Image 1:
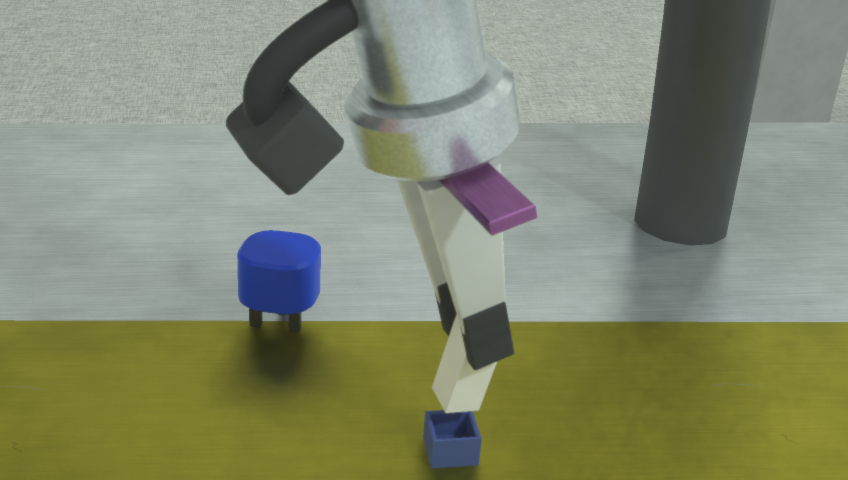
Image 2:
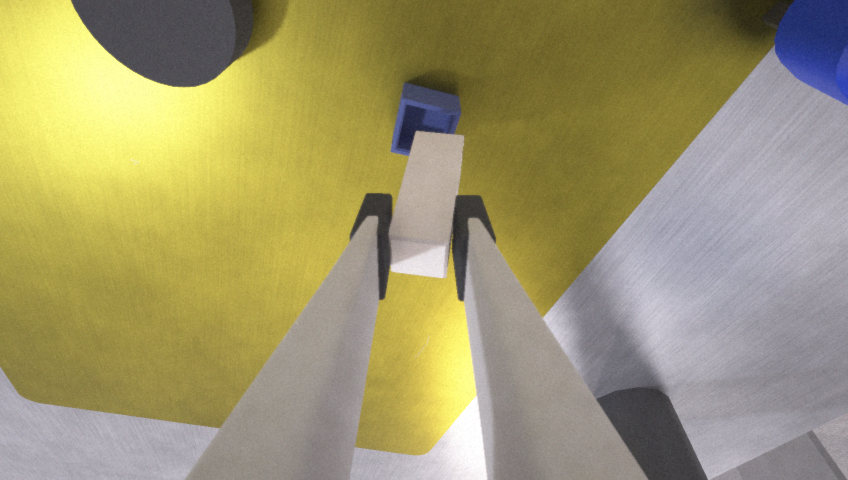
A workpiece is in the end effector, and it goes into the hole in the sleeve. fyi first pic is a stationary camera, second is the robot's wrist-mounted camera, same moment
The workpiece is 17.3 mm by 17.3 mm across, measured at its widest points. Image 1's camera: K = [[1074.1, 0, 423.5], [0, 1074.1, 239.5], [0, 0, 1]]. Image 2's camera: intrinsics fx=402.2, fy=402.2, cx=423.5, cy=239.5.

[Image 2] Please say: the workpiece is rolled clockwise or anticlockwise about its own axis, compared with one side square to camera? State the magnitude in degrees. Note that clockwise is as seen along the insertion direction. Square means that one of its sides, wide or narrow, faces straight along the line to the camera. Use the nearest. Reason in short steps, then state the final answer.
Across its tip, its midline runs from (419, 149) to (460, 153)
Square to the camera, that would run from (419, 147) to (459, 155)
So it's rolled about 7° anticlockwise
=> 7 degrees anticlockwise
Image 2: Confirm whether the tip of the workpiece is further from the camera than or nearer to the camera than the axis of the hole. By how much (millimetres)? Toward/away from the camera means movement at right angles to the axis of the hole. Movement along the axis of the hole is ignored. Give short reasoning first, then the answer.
Image 2: tip at (439, 151), hole at (424, 133)
Image 1: tip at (454, 400), hole at (452, 424)
Let g be the gap along the axis, d the offset away from image 2's camera, and s the offset to the right in image 2
s ≈ 5.5 mm
In image 2 it looks 6.5 mm out along the axis: 0.44 g + 0.89 d - 0.03 s = 6.5
In image 1 it looks 11.2 mm out along the axis: 0.79 g + 0.3 d + 0.53 s = 11.2
Solving: g = 9.4 mm, d = 2.8 mm
=> 2.8 mm further
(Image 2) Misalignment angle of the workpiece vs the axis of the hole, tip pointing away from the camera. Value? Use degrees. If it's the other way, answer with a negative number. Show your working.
Tip at (439, 151)
50 mm back along its center line: (418, 255)
If it were straight, that would be at (443, 239)
The difference has a component of 18.6 px further from the camera
At about 2.56 px/mm, that's 18.6 / 2.56 = 7.3 mm
Its back end leans asin(7.3 / 50) = 8° that way, so its tip points nearer to the camera
=> -8
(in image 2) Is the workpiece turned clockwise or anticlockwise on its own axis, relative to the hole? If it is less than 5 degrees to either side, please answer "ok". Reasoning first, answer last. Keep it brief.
Across its tip, its midline runs from (419, 149) to (460, 153)
Matched to the hole, that would run from (419, 145) to (459, 157)
So it's rolled about 13° anticlockwise
=> Anticlockwise
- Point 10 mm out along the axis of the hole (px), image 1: (454, 407)
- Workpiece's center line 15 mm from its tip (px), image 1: (463, 376)
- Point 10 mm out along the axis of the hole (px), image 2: (424, 145)
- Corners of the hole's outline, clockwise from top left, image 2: (406, 105), (454, 116), (441, 158), (396, 148)
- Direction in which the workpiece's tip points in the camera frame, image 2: [0.15, -0.76, 0.64]
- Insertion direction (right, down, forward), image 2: [0.01, -0.66, 0.75]
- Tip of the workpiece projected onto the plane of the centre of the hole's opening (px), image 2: (438, 139)
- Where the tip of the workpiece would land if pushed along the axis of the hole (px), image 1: (453, 416)
